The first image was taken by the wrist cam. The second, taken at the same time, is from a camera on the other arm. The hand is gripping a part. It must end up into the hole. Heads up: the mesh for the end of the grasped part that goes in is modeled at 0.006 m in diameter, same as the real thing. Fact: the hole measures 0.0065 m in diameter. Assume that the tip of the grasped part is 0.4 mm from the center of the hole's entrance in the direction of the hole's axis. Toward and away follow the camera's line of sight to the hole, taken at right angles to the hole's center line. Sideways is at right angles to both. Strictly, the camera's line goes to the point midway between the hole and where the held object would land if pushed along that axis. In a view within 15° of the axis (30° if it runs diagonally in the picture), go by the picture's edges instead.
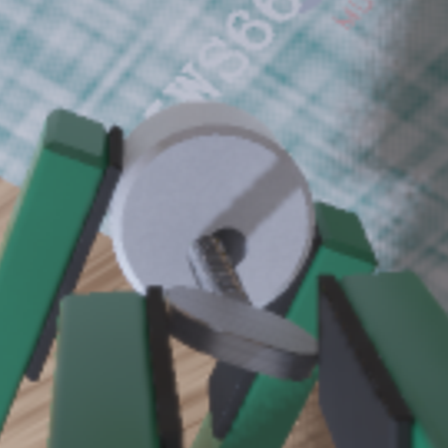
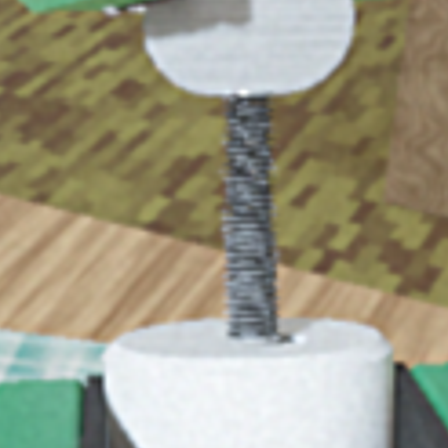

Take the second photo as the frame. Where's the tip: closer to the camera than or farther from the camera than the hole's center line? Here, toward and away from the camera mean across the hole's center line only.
Closer
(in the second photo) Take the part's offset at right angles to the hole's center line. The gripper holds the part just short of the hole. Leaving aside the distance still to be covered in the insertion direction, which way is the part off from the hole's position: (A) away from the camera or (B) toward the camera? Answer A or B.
B
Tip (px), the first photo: (206, 253)
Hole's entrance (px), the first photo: (227, 248)
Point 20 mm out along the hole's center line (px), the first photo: (246, 293)
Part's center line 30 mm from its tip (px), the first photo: (236, 325)
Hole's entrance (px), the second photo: (277, 339)
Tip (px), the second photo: (252, 339)
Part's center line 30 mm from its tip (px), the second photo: (247, 45)
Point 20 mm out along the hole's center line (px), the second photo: (272, 148)
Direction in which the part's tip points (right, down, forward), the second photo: [0.03, 0.99, 0.16]
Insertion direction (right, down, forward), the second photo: [0.04, 0.99, 0.17]
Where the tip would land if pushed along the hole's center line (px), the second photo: (252, 343)
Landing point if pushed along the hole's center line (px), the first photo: (205, 252)
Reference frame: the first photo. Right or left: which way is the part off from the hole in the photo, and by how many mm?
Left, 3.2 mm
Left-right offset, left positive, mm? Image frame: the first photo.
3.2 mm
